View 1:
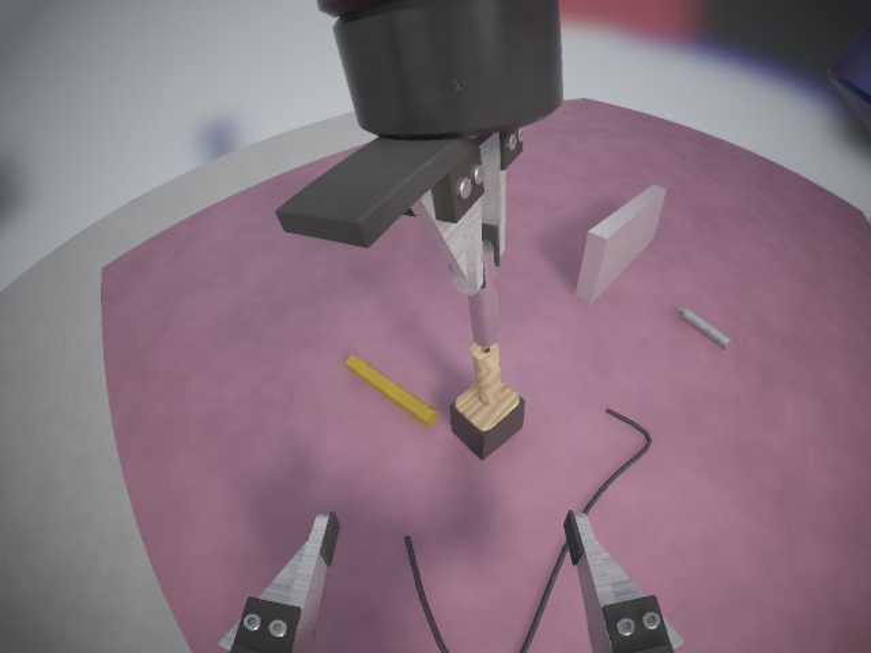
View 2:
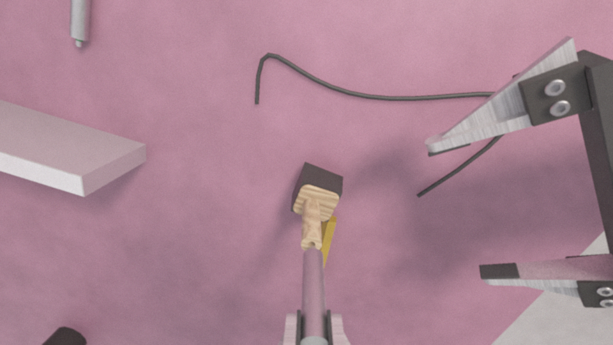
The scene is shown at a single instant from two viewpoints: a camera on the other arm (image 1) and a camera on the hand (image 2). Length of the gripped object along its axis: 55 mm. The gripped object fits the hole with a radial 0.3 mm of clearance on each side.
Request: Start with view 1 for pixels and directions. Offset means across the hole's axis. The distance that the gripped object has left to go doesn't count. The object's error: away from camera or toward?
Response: Toward the camera.
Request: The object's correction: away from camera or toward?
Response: Away from the camera.
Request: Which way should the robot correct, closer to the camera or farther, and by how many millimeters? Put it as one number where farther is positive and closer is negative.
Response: +2 mm
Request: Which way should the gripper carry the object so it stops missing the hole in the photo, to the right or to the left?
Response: It should carry it to the left.
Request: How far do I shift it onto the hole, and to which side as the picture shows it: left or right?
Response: 1 mm to the left
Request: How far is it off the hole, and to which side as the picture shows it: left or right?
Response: 1 mm to the right
